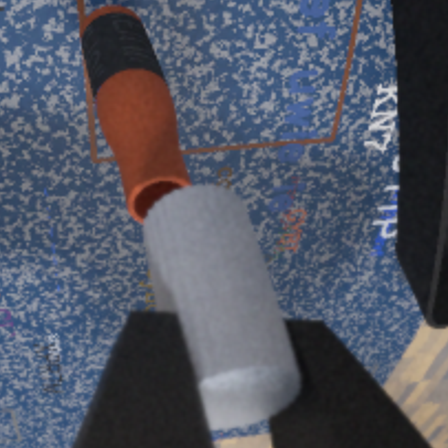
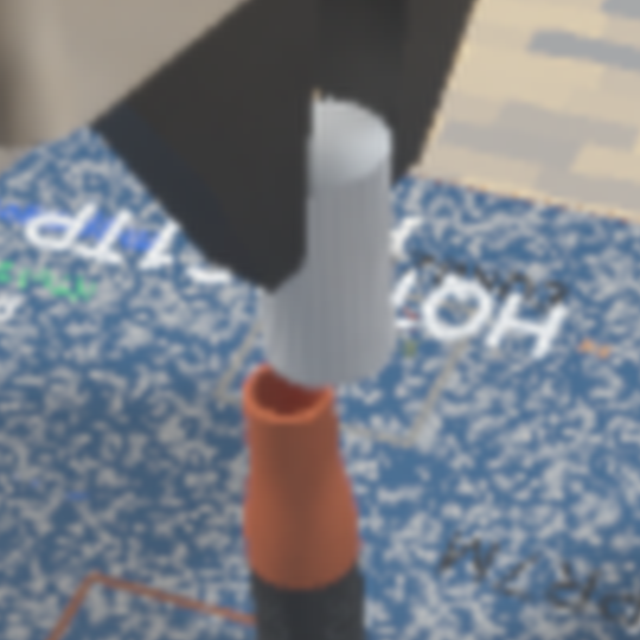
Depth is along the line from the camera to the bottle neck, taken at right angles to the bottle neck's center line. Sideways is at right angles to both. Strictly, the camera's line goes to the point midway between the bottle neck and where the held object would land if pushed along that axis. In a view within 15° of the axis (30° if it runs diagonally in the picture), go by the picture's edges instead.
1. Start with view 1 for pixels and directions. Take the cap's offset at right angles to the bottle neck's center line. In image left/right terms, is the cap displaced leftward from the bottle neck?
No
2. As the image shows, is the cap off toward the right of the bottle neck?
Yes
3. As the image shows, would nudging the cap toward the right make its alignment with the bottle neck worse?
Yes
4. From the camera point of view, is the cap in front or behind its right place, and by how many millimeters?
In front, 6.7 mm
